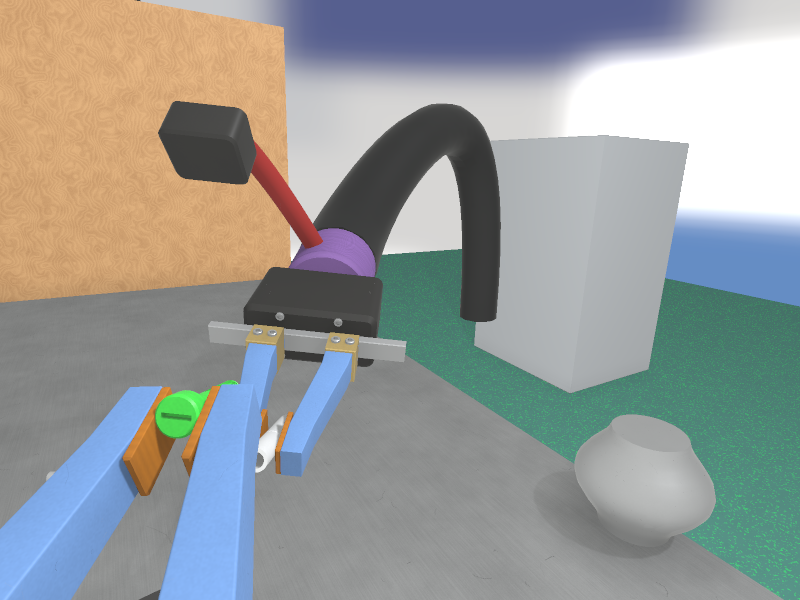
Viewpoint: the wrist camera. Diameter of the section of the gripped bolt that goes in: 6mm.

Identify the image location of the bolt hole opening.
(255, 460)
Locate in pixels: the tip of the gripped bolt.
(231, 388)
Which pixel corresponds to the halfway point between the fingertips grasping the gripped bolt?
(197, 404)
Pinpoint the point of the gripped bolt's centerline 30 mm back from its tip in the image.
(193, 408)
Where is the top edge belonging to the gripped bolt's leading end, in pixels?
(231, 380)
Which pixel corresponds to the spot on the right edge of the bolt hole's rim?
(263, 460)
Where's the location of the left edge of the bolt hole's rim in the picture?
(247, 460)
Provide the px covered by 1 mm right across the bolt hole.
2.5
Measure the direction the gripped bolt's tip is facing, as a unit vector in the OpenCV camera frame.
[0.00, 0.01, 1.00]
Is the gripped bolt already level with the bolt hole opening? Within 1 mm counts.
no
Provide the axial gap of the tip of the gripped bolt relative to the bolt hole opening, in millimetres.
27.2 mm
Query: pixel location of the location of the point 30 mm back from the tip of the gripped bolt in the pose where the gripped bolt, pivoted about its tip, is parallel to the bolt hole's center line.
(194, 408)
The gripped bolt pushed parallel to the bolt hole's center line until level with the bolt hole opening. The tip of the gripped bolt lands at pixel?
(254, 376)
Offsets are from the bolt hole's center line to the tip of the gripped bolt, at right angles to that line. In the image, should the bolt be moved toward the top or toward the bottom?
Bottom
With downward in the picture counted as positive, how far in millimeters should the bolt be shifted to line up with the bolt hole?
+33.2 mm
